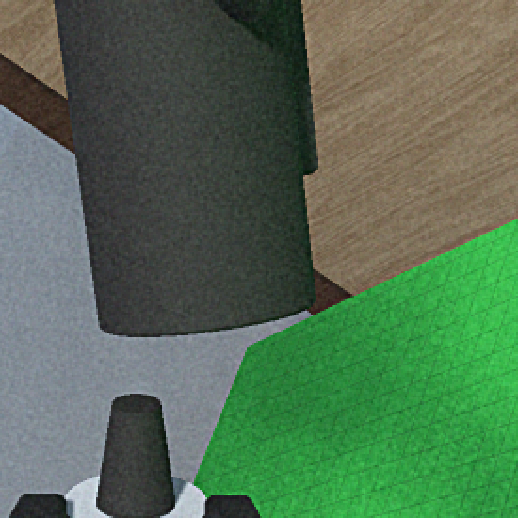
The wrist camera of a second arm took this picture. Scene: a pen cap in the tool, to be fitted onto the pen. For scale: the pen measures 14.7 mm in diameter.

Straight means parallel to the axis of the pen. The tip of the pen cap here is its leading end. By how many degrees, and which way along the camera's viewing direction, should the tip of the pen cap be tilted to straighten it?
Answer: 11° away from the camera
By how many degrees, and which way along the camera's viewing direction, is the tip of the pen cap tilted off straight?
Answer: 11° toward the camera
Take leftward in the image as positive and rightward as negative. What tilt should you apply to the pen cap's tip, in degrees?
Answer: 8°
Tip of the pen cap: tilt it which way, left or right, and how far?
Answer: 8° to the left
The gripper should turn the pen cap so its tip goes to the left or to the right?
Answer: So the tip goes to the left.
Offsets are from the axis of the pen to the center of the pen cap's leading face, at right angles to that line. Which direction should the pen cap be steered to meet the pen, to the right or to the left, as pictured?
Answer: It should be steered to the left.
